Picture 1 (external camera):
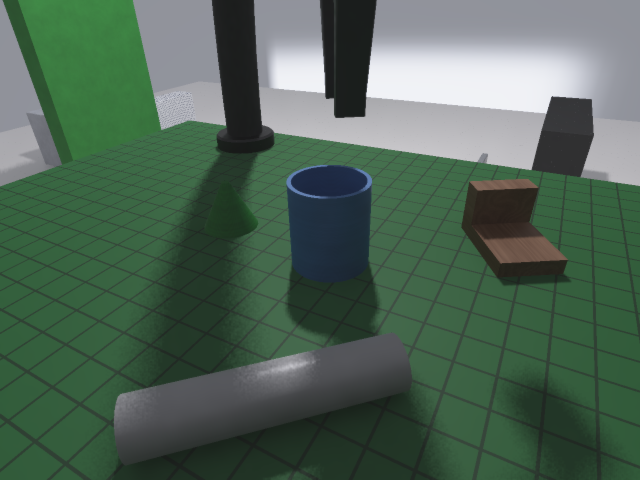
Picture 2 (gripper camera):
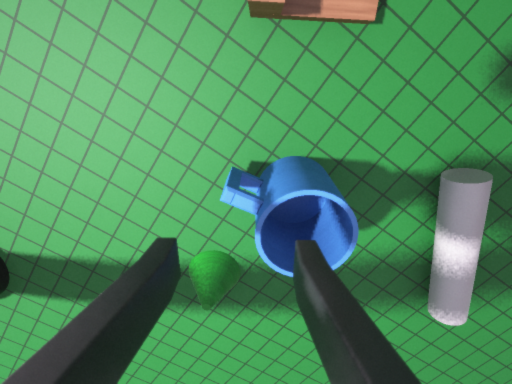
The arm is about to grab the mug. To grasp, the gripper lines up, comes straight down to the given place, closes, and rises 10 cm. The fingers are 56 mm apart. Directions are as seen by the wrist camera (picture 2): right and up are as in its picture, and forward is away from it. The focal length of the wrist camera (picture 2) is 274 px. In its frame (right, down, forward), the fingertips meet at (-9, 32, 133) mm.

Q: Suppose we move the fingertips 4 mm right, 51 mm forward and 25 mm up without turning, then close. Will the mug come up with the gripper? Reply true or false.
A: false

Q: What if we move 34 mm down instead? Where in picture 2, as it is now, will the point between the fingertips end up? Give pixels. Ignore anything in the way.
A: (236, 327)

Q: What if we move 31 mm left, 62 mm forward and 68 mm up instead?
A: (199, 141)

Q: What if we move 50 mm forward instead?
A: (241, 240)

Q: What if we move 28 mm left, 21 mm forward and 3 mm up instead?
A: (188, 243)

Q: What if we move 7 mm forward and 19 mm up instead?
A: (237, 218)

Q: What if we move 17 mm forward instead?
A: (238, 251)

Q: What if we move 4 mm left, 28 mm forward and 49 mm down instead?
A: (232, 330)
